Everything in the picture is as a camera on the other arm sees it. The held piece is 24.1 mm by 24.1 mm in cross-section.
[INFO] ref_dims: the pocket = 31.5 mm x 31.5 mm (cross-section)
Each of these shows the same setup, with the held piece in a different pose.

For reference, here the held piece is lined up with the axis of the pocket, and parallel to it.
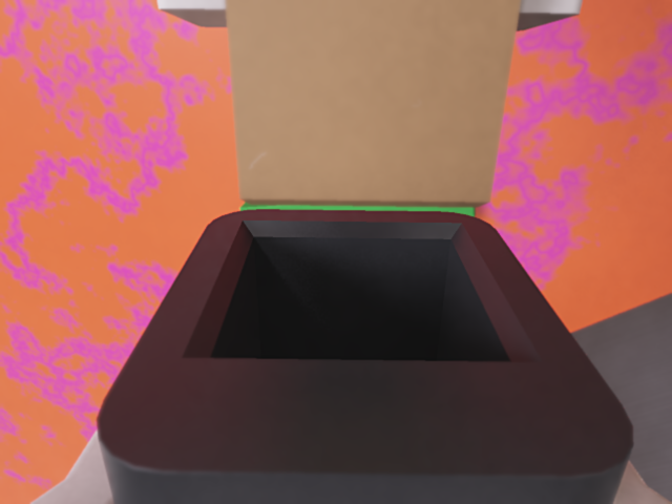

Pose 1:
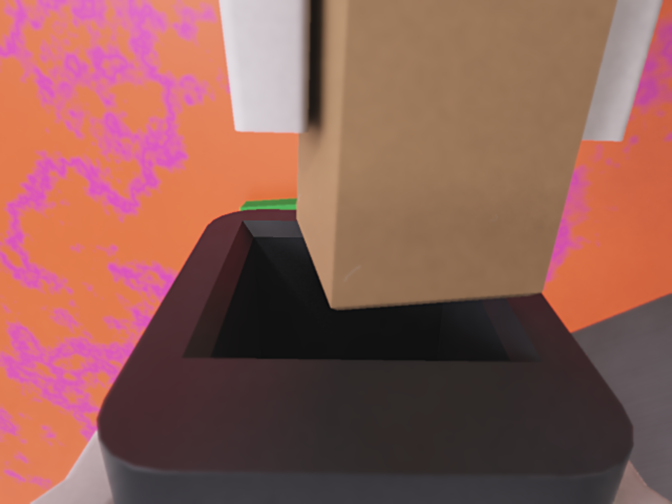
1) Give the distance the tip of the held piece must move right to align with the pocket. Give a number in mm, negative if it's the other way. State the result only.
-6

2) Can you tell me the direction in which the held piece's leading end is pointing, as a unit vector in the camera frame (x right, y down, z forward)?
[-0.05, 0.91, 0.42]

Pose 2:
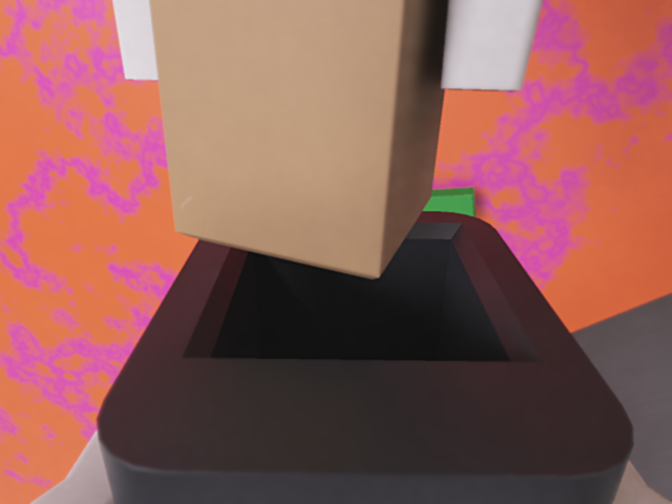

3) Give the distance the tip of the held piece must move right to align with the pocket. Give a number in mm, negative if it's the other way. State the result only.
5

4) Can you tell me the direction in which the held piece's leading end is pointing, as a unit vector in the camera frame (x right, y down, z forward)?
[-0.04, 0.89, 0.45]

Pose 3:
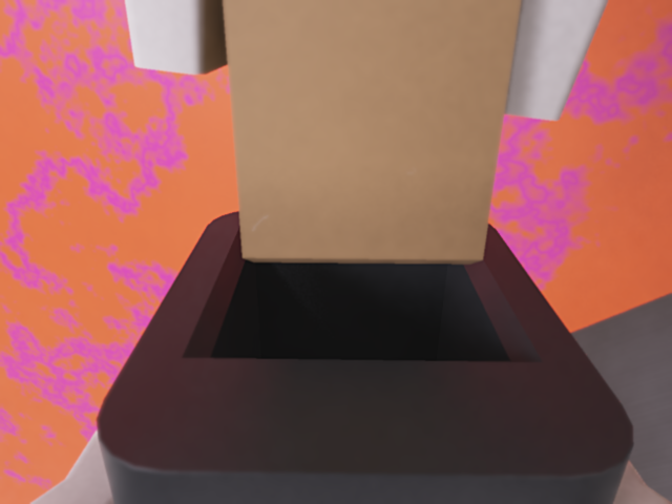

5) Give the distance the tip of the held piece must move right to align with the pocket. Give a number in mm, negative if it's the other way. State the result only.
0

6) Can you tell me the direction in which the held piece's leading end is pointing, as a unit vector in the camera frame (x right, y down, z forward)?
[-0.01, 0.91, 0.42]

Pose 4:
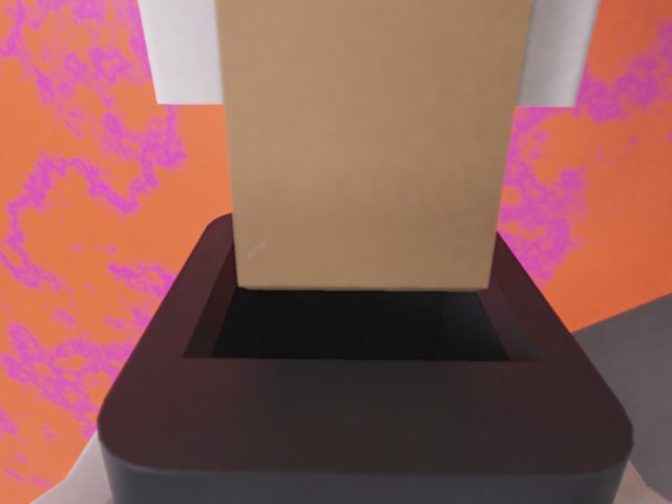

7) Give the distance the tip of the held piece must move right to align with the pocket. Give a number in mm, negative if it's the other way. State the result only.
0

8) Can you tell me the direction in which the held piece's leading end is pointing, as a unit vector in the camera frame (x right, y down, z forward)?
[-0.01, 0.91, 0.42]

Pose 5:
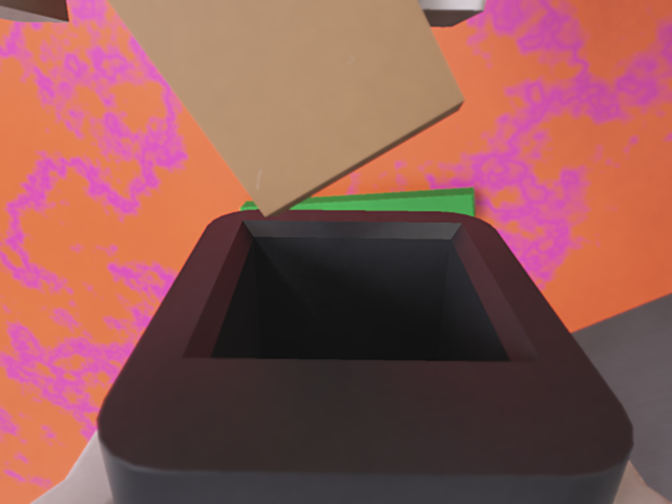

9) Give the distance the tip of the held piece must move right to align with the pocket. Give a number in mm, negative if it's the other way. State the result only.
0

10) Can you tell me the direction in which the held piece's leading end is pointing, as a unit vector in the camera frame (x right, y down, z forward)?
[0.52, 0.76, 0.38]

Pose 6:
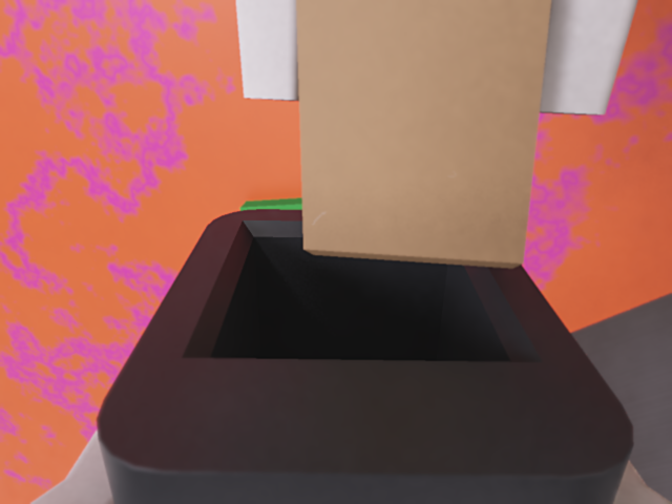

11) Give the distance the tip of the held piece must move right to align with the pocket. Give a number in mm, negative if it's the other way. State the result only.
-8

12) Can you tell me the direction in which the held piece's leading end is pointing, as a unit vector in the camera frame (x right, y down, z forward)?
[0.01, 0.95, 0.30]
